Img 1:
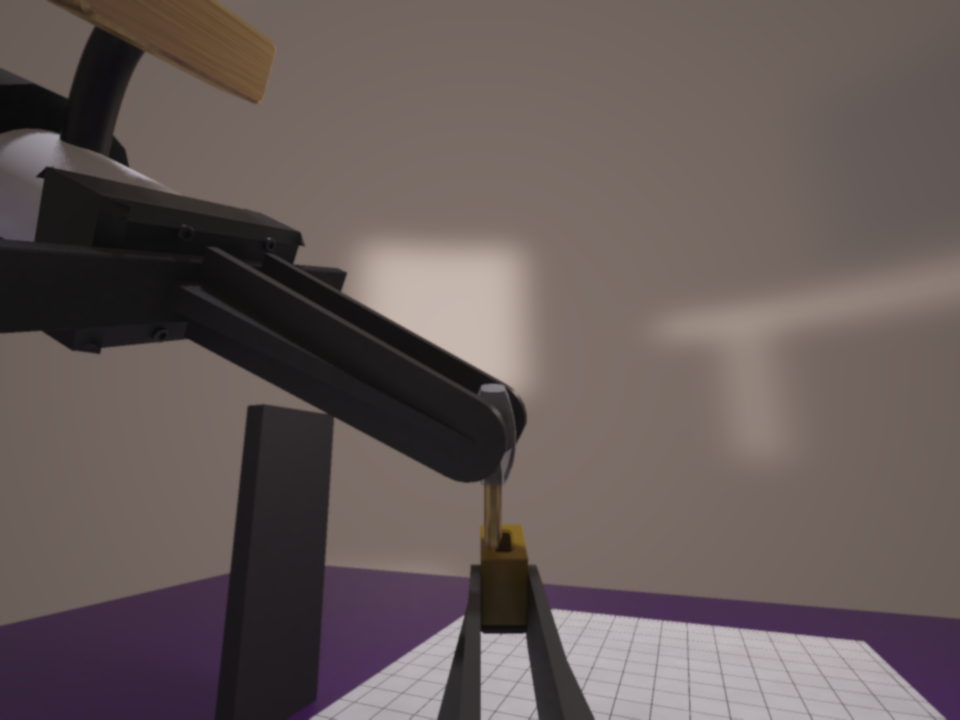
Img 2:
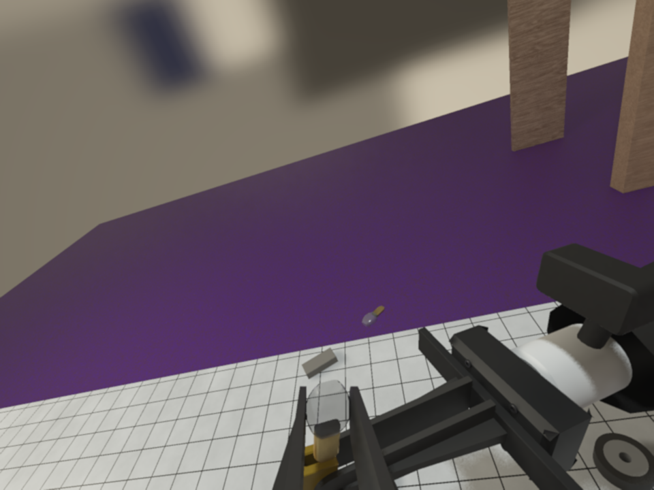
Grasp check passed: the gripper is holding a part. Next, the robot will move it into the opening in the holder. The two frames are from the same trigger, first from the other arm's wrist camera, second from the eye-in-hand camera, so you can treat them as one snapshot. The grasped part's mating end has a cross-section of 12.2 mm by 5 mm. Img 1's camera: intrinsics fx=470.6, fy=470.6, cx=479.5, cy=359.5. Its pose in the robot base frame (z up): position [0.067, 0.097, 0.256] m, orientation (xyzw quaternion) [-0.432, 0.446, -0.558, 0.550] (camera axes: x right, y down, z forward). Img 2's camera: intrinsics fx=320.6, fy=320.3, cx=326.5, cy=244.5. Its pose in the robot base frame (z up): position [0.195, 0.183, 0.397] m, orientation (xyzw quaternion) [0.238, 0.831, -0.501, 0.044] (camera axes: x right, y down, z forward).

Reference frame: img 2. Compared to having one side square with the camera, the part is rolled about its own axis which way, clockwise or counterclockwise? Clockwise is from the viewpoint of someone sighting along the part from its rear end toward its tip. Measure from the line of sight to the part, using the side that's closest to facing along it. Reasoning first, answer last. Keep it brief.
Across its tip, its midline runs from x=318, y=460 to x=333, y=455
Square to the camera, that would run from x=317, y=457 to x=333, y=458
So it's rolled about 22° counterclockwise
=> Counterclockwise
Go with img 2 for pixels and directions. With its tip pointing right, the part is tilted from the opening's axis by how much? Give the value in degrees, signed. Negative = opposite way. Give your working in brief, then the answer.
Tip at x=325, y=458
30 mm back along its center line: x=328, y=414
If it were straight, that would be at x=327, y=414
The difference has a component of 0.3 px right
At about 2.23 px/mm, that's 0.3 / 2.23 = 0.1 mm
Its rear end leans asin(0.1 / 30) = 0° that way
=> 0
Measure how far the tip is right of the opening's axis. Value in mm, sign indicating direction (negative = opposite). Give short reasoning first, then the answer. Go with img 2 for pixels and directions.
Tip at x=325, y=458, opening at x=314, y=457
Gap along the axis ≈ 2.0 mm
Pushed straight in, it lands at x=325, y=460
Its miss has a component of 11.4 px right
Scale that way ≈ 2.04 px/mm
Offset = 11.4 / 2.04 = 5.6 mm
=> 5.6
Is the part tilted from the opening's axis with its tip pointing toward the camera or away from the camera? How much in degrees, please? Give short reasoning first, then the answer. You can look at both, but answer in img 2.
Tip at x=325, y=458
30 mm back along its center line: x=328, y=414
If it were straight, that would be at x=327, y=414
The difference has a component of 0.0 px away from the camera
At about 1.97 px/mm, that's 0.0 / 1.97 = 0.0 mm
Its rear end leans asin(0.0 / 30) = 0° that way
=> 0°
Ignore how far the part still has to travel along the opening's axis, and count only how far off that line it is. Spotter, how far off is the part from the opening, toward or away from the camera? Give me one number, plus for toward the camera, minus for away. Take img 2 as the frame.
+1.4 mm
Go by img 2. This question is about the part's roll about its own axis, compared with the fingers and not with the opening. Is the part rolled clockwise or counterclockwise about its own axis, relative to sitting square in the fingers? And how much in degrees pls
18° counterclockwise
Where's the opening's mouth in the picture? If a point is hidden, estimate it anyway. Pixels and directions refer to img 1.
x=502, y=540
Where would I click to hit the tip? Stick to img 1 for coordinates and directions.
x=492, y=542
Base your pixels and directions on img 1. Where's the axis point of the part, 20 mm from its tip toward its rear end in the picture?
x=492, y=478
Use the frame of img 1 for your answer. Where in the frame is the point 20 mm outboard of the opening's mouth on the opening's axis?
x=503, y=478
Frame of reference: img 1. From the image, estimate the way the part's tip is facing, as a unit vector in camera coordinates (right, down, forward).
[0.00, 0.99, 0.14]
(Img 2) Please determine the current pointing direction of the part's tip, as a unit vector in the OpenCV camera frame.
[-0.04, 0.92, 0.40]
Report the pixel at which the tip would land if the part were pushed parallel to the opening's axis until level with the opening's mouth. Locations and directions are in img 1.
x=492, y=548
